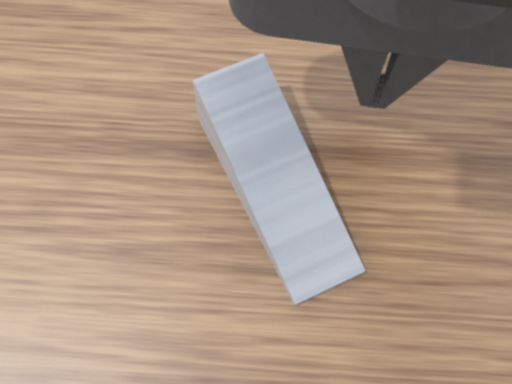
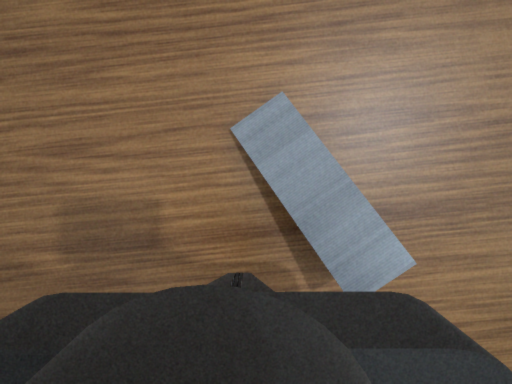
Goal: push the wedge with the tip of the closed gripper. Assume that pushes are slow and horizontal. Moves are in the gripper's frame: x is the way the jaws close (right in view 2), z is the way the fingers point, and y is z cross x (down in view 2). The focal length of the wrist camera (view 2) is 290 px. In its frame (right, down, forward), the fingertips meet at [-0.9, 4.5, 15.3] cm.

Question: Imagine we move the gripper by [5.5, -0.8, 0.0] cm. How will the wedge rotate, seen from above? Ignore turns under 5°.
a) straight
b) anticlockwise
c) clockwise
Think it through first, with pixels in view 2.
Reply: The push goes from [239, 276] to [343, 261].
In view 2, it goes mostly right.
The center of mass is at [328, 211].
The push's line passes below the center of mass.
Pushing right, below the center of mass, turns it counterclockwise.
Answer: b

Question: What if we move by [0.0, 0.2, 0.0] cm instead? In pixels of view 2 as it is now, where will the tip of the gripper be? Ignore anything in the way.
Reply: [239, 281]

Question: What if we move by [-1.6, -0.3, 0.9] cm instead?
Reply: [211, 265]

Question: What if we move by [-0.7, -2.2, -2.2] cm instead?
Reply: [220, 247]
